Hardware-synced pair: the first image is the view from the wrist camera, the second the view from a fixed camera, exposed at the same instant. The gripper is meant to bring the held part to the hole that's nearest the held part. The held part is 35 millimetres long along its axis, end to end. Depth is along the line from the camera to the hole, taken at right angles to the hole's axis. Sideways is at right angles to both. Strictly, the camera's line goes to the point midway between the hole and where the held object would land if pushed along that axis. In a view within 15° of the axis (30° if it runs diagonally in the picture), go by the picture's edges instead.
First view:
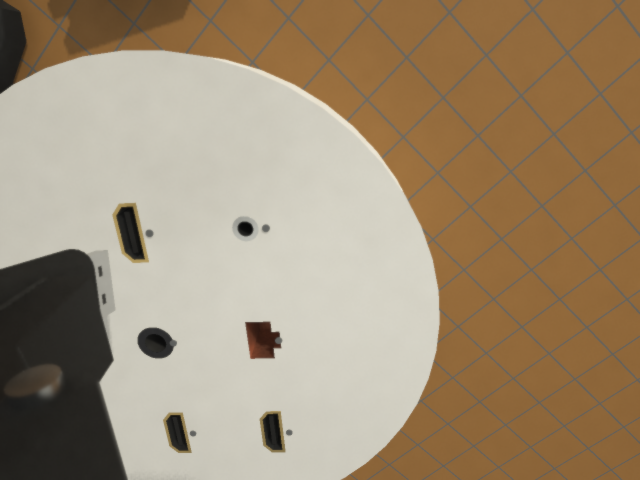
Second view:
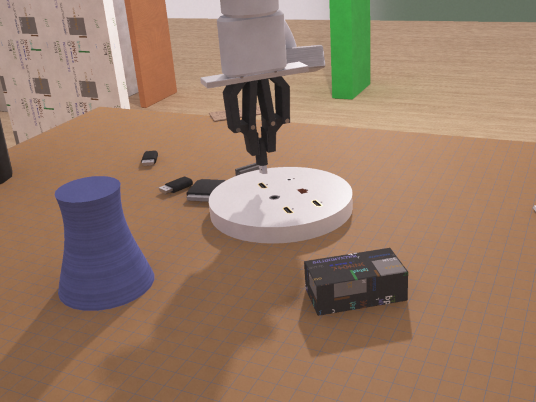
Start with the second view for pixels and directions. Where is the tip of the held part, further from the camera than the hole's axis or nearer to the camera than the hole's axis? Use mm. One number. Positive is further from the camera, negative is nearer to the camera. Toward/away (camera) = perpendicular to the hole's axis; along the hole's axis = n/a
-5.1
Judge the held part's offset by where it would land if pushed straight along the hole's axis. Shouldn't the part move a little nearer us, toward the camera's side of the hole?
No
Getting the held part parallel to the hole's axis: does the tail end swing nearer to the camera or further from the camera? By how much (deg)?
11° nearer
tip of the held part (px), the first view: (102, 280)
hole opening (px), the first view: (129, 233)
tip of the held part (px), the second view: (263, 173)
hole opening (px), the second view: (262, 185)
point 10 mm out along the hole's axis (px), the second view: (261, 176)
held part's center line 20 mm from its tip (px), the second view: (260, 153)
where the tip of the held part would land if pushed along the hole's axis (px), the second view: (264, 187)
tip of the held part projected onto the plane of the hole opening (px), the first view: (134, 253)
